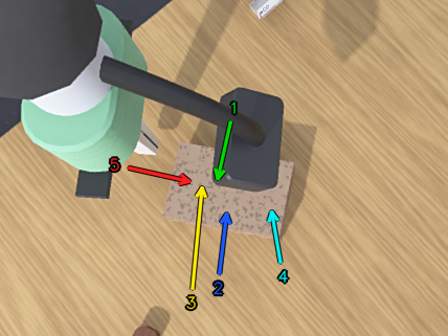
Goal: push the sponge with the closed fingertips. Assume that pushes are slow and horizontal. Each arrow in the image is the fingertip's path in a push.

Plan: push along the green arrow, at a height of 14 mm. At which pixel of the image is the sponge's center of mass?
[230, 191]

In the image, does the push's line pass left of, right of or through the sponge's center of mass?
Left of it

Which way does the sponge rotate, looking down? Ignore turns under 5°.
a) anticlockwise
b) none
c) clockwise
a
